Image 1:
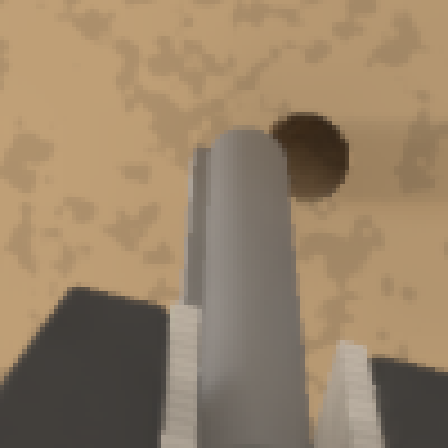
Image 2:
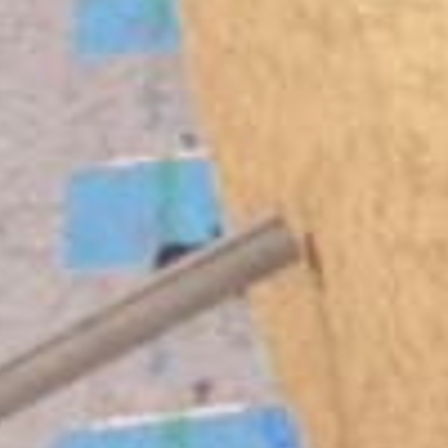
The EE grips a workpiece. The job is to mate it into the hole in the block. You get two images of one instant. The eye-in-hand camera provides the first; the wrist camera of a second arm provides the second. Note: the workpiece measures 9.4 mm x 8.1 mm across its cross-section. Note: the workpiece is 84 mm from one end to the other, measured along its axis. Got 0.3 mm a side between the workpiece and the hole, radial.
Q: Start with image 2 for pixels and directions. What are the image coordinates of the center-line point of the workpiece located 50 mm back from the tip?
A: [17, 382]
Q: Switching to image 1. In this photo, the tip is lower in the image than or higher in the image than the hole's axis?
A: Lower
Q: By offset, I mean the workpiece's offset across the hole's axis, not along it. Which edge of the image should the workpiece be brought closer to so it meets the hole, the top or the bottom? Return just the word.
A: top
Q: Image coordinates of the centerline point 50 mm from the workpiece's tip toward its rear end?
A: [249, 330]
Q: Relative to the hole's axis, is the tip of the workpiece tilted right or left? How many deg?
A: Left, 16°
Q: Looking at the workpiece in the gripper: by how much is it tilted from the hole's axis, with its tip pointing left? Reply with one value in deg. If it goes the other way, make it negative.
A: 16
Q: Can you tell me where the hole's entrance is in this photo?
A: [305, 157]
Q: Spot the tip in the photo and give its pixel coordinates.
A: [245, 166]
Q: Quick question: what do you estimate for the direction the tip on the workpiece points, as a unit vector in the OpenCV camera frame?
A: [0.00, -0.18, 0.98]
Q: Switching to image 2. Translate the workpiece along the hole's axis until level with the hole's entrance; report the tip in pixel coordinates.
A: [307, 230]
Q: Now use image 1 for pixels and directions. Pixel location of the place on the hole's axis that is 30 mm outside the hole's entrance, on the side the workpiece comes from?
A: [219, 223]
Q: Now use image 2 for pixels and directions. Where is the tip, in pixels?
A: [291, 234]
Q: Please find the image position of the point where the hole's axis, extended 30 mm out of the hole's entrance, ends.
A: [135, 310]
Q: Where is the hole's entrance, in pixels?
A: [314, 263]
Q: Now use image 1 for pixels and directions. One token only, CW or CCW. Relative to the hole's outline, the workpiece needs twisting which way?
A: CCW
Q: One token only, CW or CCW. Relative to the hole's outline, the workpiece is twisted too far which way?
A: CW
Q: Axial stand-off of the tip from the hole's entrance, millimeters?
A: 3 mm
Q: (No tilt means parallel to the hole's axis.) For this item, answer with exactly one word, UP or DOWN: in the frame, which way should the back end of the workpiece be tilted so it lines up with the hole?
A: UP
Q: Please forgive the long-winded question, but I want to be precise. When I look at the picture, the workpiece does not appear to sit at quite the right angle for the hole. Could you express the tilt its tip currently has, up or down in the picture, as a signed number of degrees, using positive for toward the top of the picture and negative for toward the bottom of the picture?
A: +3°
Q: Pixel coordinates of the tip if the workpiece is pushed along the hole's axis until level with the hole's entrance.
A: [253, 161]
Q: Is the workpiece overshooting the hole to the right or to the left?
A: left
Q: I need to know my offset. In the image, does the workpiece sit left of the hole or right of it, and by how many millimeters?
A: Left of it, 5 mm
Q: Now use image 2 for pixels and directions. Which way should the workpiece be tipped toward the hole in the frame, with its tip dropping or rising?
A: dropping
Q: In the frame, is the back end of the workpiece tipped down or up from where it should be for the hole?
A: down
